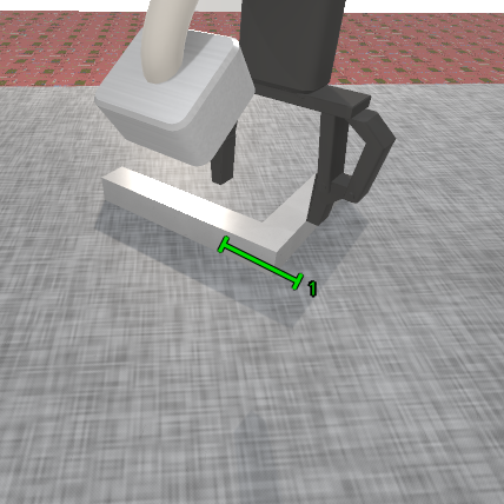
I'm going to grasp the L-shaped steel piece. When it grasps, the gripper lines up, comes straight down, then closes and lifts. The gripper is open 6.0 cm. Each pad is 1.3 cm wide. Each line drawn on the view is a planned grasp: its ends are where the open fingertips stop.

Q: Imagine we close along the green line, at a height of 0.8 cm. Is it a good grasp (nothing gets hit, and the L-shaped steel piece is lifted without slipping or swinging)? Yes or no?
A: No
